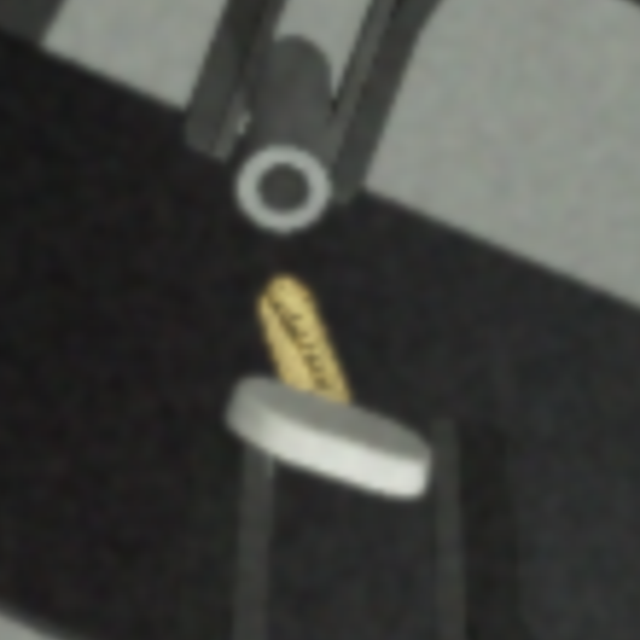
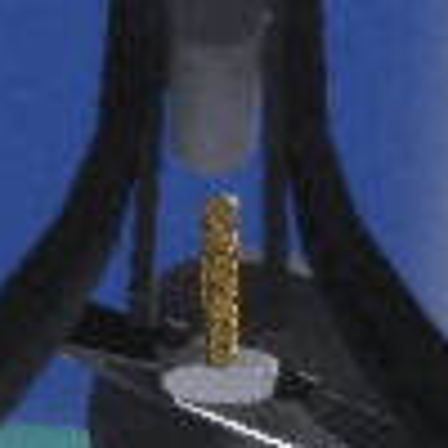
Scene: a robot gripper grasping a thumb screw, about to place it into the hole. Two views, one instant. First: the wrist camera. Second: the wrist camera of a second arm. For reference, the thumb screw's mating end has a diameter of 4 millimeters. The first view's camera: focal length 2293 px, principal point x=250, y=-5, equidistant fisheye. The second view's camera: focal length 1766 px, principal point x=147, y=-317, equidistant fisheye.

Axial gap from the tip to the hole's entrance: 20.5 mm
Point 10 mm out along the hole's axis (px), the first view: x=279, y=237
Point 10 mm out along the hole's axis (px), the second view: x=212, y=175
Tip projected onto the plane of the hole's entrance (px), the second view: x=222, y=133
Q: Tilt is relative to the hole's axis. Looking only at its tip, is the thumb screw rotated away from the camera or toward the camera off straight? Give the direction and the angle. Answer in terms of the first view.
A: Away from the camera, 14°
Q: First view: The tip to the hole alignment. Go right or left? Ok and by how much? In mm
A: Left, 0.8 mm
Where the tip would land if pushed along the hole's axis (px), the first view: x=291, y=195
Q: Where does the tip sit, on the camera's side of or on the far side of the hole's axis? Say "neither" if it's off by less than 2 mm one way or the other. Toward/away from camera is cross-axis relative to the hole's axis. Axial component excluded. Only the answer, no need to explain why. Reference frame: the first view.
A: neither
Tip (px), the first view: x=284, y=300
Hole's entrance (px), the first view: x=283, y=188
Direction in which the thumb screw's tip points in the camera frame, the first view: [-0.07, -0.12, 0.99]
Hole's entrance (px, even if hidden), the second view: x=213, y=136
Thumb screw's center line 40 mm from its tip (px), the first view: x=337, y=452
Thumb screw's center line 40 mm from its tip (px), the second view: x=220, y=391
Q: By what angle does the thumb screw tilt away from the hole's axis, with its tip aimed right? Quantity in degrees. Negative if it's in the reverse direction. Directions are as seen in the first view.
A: -6
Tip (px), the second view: x=219, y=208
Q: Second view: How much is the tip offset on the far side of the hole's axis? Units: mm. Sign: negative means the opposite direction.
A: 0.4
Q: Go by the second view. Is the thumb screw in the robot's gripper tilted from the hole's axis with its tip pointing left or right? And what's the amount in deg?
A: Left, 1 deg
